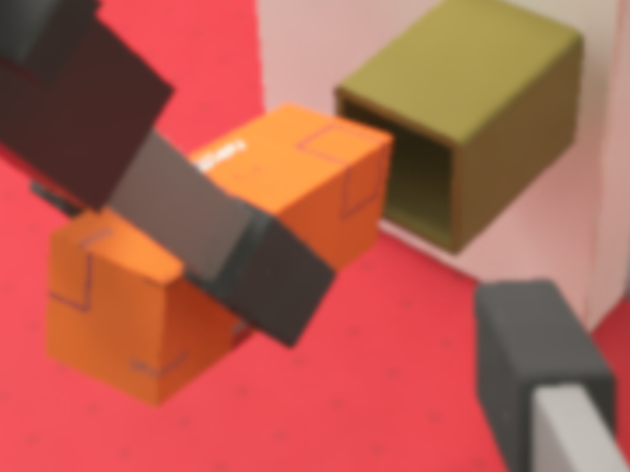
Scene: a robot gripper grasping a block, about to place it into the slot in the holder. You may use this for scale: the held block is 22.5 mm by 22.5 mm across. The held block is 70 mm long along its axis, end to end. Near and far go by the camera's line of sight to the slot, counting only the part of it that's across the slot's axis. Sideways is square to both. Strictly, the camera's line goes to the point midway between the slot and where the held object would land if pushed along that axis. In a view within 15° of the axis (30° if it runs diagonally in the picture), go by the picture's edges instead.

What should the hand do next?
Swing the block's back end 5° toward the bottom of the picture and 19° further from the camera, pivoting on its tip. Twist it 3° clockwise, as seen from its back end. Shift the block 7.8 mm toward the bottom of the picture and 4.7 mm nearer to the camera. Then push it straight in.
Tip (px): (332, 173)
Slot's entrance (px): (396, 171)
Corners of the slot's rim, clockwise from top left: (342, 96), (453, 148), (450, 247), (346, 193)
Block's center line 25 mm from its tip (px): (260, 219)
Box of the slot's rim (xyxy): [342, 96, 453, 247]
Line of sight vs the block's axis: 37°
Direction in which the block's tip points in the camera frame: [0.58, -0.31, 0.75]
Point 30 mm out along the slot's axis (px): (295, 262)
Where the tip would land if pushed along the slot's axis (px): (358, 150)
